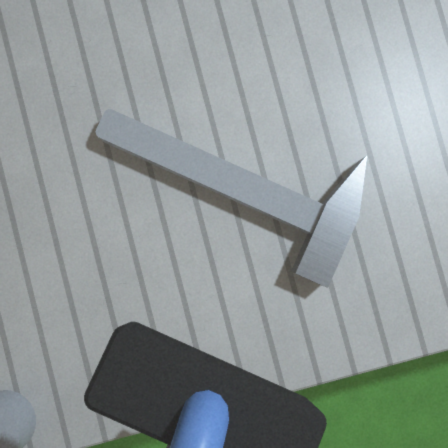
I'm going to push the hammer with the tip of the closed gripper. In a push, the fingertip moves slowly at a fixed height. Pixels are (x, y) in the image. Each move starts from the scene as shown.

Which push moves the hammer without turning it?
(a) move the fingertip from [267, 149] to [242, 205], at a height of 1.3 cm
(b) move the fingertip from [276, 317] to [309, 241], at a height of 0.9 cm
(b)
